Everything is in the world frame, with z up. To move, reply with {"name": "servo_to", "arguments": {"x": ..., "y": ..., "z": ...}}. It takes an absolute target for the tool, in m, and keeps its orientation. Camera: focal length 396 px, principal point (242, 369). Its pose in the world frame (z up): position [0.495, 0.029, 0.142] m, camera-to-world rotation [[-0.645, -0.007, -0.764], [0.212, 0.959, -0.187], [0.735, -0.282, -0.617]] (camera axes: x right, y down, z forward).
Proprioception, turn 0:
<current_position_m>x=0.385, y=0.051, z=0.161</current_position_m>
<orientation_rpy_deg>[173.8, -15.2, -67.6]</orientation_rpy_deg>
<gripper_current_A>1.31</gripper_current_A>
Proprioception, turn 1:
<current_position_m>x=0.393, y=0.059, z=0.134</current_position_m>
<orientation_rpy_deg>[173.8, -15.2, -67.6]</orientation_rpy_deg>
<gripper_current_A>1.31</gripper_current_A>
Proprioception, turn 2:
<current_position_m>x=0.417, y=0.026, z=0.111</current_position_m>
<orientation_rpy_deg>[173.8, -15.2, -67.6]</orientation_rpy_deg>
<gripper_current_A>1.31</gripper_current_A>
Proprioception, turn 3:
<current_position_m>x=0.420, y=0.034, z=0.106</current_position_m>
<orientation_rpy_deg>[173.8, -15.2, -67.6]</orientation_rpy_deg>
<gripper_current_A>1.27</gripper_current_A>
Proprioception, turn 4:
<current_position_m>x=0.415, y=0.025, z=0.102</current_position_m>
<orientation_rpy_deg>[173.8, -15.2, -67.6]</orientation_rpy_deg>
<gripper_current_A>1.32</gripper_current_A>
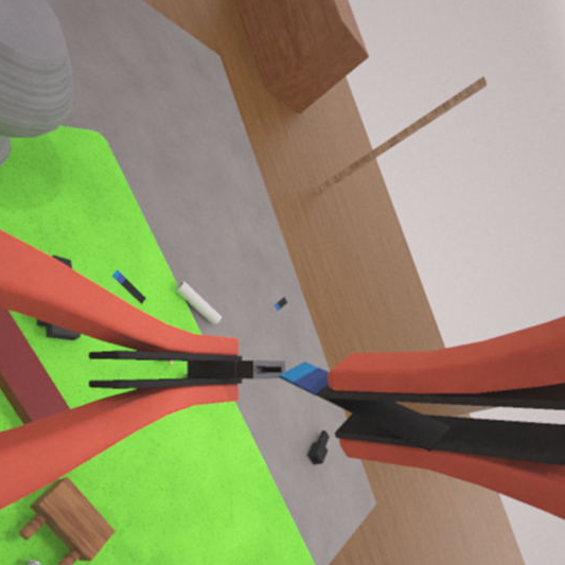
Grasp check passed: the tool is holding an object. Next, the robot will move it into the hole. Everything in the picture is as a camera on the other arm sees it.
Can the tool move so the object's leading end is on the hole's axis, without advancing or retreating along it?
{"name": "servo_to", "arguments": {"x": 0.414, "y": 0.025, "z": 0.102}}

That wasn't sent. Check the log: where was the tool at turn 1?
x=0.393, y=0.059, z=0.134
